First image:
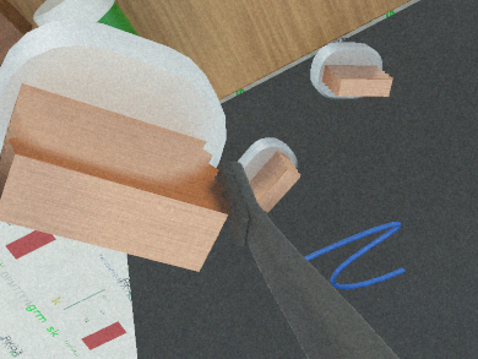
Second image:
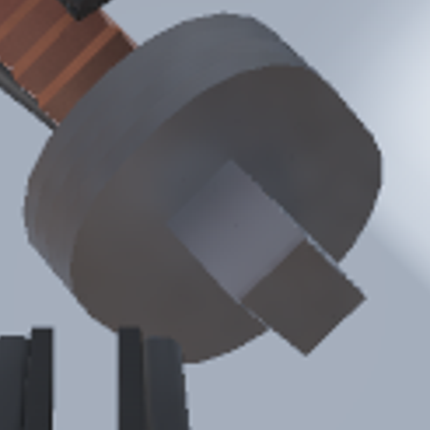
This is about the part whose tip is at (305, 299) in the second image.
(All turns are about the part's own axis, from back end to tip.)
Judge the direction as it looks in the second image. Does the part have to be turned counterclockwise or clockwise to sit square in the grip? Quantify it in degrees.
Clockwise, 19.2°
